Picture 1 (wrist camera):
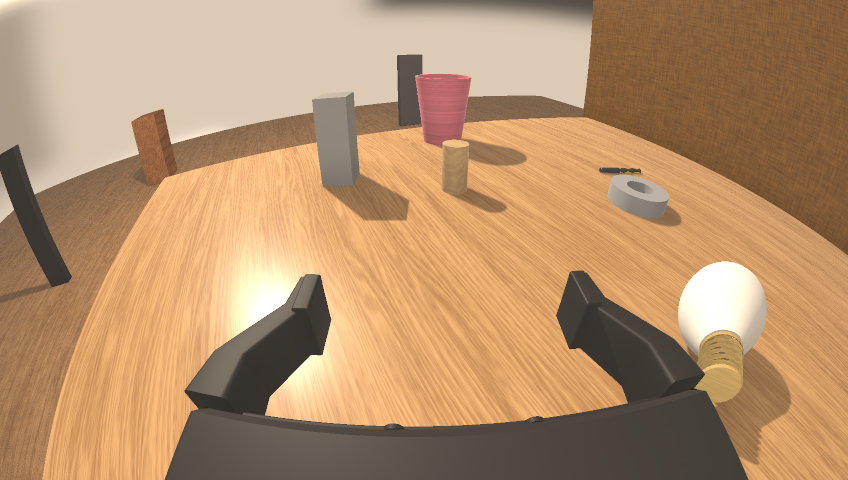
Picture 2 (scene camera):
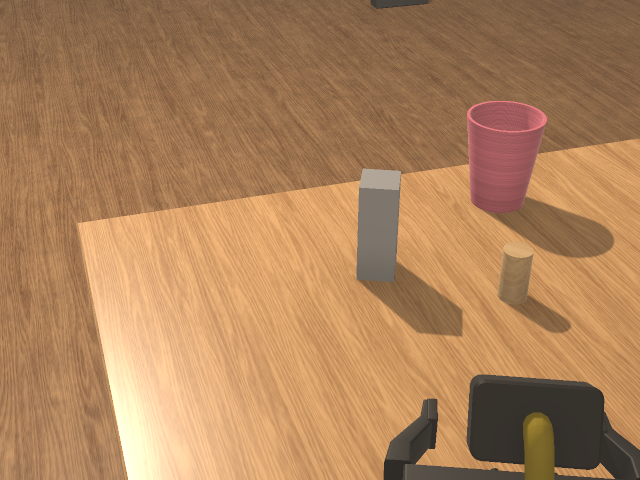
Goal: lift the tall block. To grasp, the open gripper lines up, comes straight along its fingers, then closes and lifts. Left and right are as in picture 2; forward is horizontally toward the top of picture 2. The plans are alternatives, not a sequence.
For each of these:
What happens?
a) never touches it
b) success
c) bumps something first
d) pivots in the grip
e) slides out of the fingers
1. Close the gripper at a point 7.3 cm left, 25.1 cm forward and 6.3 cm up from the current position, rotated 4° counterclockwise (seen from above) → a
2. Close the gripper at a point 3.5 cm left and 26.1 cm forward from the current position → c
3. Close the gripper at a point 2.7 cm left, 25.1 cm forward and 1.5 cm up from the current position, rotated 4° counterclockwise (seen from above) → c
